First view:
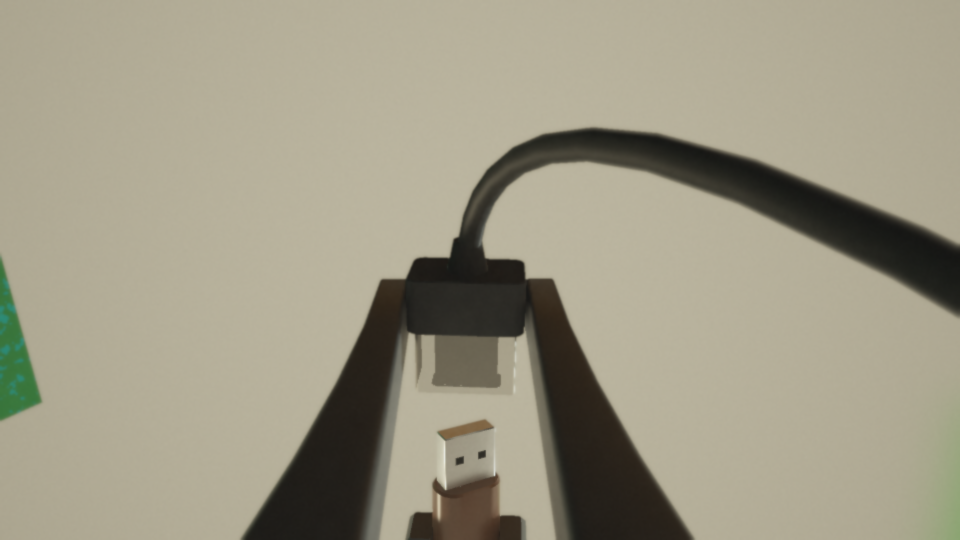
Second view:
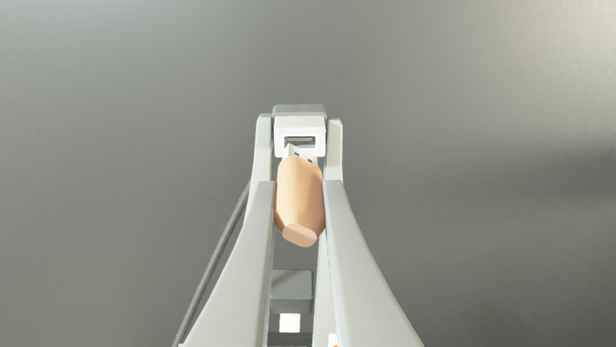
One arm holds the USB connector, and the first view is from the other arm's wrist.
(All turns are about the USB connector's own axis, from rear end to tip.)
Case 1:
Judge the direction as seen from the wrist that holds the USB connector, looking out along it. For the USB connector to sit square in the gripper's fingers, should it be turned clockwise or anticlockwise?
Anticlockwise
